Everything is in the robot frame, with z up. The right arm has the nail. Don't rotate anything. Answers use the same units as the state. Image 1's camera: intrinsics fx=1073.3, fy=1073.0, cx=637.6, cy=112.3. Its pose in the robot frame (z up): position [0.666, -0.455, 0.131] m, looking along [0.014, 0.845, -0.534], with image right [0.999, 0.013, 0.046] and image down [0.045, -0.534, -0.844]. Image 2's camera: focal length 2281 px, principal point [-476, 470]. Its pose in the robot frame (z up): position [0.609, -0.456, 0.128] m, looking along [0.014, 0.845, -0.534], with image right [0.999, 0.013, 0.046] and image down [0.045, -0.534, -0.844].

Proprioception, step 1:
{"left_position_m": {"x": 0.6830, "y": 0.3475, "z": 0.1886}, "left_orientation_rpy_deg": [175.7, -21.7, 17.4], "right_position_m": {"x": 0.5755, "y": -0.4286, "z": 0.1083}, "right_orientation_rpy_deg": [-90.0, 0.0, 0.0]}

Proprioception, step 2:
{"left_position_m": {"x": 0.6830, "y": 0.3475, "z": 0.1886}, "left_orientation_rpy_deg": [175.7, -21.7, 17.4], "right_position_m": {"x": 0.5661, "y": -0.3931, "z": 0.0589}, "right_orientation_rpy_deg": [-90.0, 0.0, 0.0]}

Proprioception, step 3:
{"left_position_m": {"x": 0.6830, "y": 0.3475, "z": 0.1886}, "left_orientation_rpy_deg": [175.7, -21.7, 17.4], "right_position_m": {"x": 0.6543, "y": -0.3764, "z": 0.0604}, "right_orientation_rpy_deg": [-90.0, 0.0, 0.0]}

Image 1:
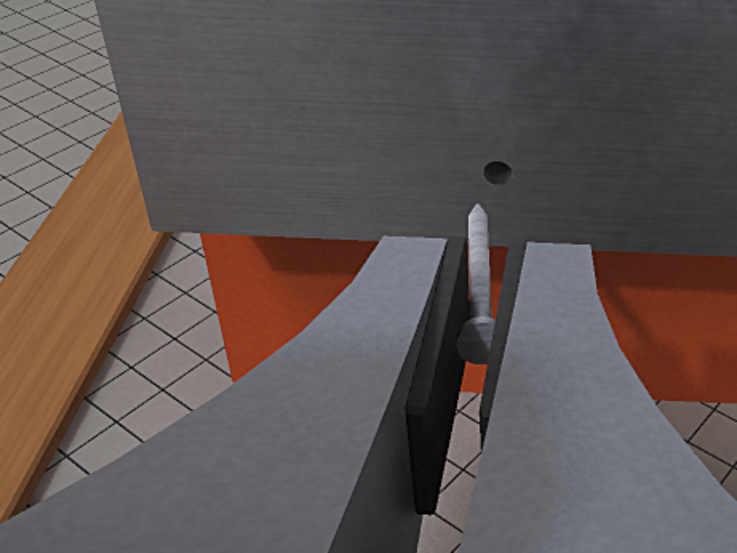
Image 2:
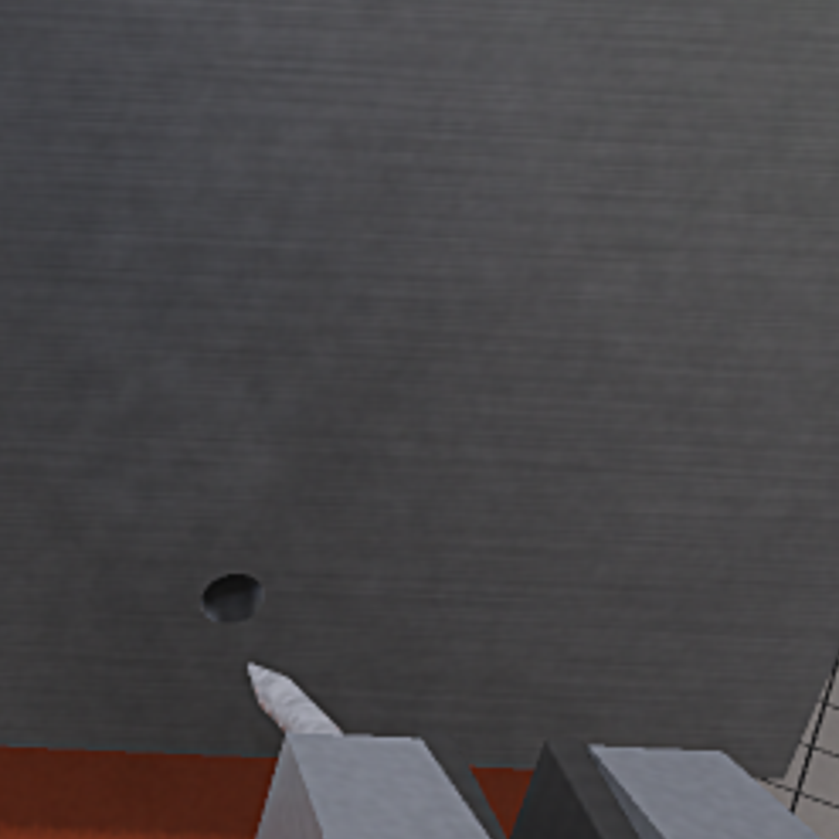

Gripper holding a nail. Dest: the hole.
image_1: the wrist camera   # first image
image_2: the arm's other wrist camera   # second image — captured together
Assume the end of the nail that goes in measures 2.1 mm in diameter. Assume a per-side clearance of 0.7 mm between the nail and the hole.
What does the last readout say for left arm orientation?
[175.7, -21.7, 17.4]

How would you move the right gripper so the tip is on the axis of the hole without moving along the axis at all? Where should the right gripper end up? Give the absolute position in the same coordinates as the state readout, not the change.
{"x": 0.6556, "y": -0.3764, "z": 0.0591}

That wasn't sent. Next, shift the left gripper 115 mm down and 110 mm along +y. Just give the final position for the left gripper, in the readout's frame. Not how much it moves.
{"x": 0.6830, "y": 0.4575, "z": 0.0736}
